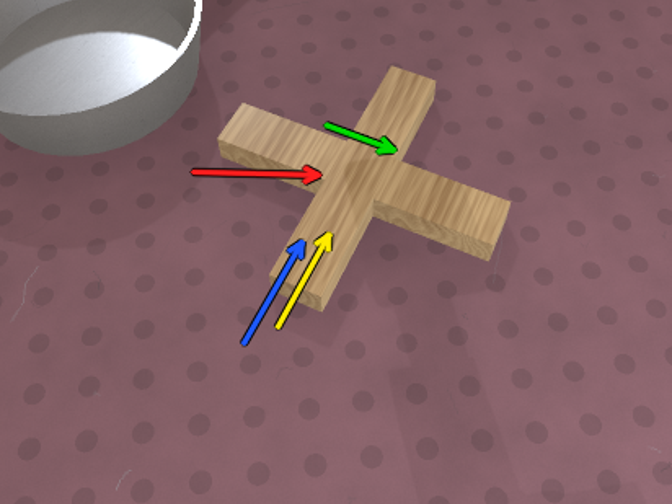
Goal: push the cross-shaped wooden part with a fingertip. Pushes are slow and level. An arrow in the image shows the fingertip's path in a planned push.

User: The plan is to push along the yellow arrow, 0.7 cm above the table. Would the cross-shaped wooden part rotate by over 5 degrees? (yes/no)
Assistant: no
